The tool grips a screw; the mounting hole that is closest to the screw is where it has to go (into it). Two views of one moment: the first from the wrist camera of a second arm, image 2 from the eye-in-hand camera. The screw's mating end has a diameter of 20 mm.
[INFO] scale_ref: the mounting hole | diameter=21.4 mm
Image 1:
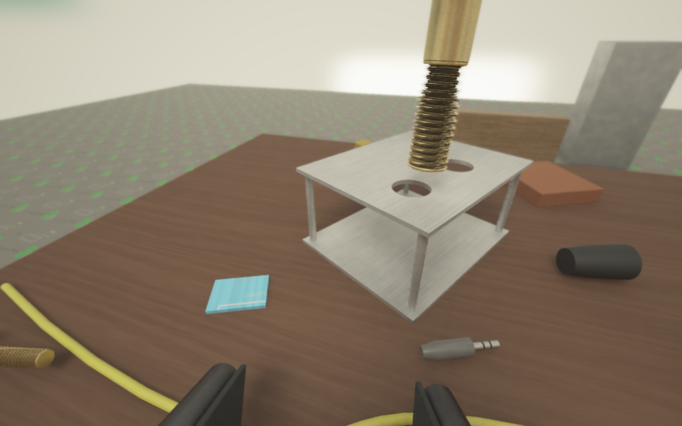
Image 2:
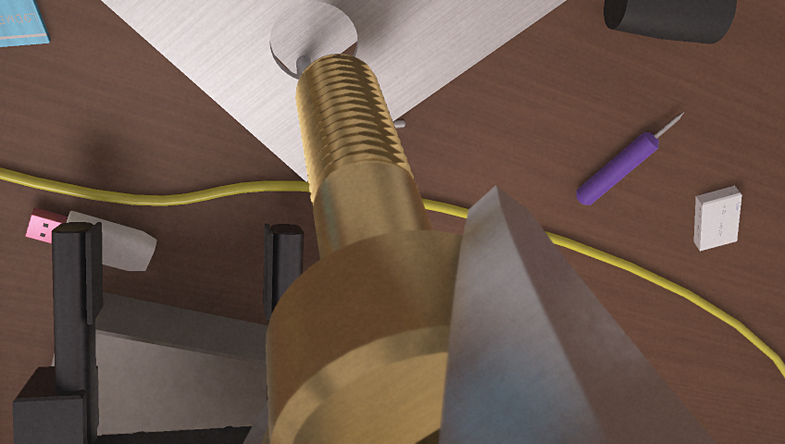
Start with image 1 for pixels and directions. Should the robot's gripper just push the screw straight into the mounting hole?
No. Swing the screw's back end 5° nearer to the camera, pivoting on its tip. Shift the screw 6.1 mm to the left and 3.2 mm further from the camera. Then guide it straight in.
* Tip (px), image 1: (426, 166)
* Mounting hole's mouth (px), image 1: (411, 188)
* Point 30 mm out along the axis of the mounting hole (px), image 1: (418, 133)
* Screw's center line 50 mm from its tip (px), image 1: (446, 54)
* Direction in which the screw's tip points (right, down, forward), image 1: [-0.05, 0.89, 0.45]
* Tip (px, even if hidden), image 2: (337, 91)
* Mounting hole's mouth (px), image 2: (314, 43)
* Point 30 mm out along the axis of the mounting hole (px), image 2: (319, 109)
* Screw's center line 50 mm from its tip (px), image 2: (369, 216)
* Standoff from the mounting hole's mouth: 14.3 mm
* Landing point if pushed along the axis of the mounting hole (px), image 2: (333, 61)
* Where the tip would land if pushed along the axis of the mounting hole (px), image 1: (422, 192)
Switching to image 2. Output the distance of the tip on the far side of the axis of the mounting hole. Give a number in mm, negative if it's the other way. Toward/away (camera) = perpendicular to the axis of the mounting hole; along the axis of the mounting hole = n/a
+5.3
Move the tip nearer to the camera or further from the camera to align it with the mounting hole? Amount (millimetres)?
Nearer, 5.3 mm
